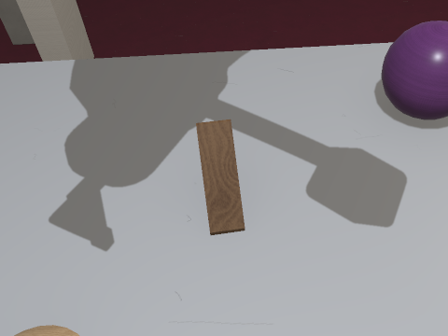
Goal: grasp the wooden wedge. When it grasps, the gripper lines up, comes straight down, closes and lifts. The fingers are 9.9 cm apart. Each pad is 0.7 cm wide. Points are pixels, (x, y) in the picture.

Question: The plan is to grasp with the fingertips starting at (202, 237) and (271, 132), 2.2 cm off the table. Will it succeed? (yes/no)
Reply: no
